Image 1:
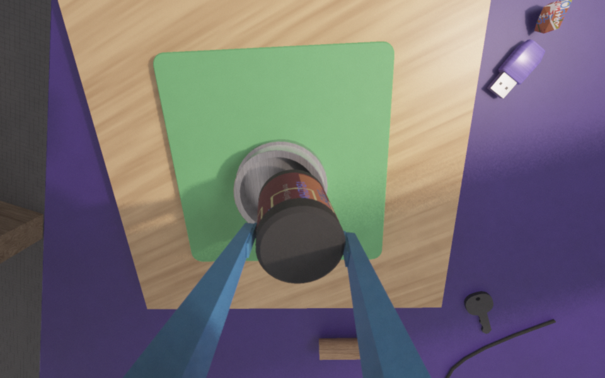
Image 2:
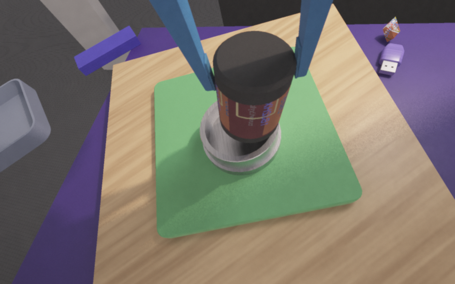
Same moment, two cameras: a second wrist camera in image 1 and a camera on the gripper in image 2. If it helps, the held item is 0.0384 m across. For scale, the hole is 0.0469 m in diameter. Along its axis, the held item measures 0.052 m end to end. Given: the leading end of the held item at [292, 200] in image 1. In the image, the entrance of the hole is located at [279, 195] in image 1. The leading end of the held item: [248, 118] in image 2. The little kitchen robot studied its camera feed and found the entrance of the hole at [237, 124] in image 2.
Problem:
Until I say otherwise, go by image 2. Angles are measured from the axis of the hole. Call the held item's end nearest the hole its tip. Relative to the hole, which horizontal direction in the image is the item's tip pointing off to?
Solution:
Left

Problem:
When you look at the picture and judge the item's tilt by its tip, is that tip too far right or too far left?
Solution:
The tip is too far left.

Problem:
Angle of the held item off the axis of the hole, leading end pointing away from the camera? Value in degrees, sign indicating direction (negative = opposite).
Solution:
1
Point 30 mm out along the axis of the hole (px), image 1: [272, 217]
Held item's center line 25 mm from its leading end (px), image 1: [295, 220]
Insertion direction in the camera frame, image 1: [0.04, -0.37, 0.93]
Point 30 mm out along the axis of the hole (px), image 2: [230, 98]
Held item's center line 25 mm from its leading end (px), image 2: [251, 94]
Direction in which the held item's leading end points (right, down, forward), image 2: [0.04, 0.42, 0.90]
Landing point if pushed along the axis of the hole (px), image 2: [249, 122]
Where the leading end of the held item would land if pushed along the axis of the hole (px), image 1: [292, 196]

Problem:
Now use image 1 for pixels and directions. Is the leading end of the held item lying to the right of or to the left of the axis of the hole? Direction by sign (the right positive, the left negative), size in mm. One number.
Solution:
8.1
